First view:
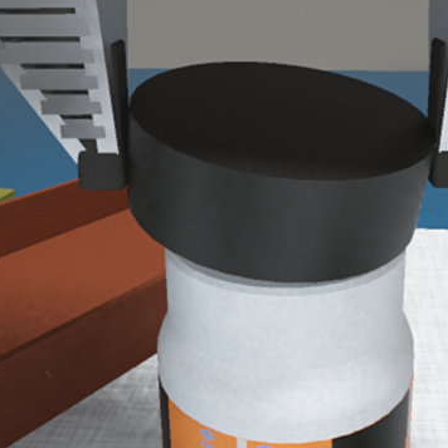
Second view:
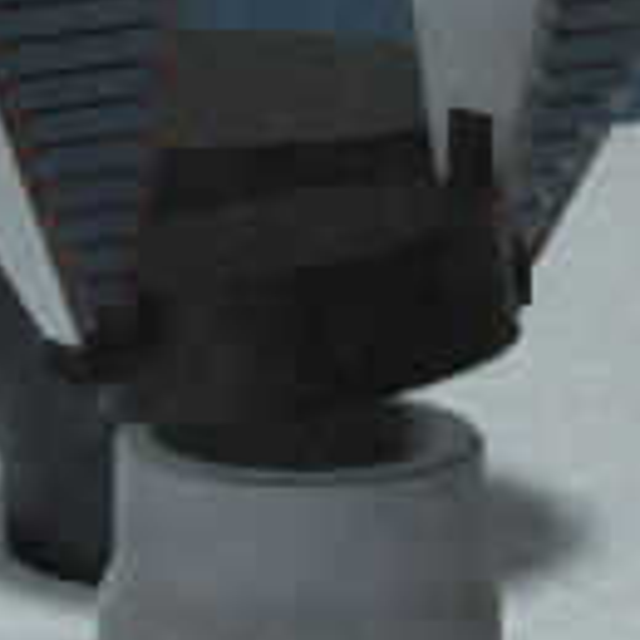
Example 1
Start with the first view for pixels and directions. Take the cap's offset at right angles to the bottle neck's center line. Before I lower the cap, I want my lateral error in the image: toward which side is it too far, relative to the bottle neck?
The left.

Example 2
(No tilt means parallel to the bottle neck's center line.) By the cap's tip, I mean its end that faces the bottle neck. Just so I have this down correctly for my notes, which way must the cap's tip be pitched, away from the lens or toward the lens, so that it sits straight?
Toward

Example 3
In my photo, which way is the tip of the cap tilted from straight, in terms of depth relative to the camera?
Away from the camera

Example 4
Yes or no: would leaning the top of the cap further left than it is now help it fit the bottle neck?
yes
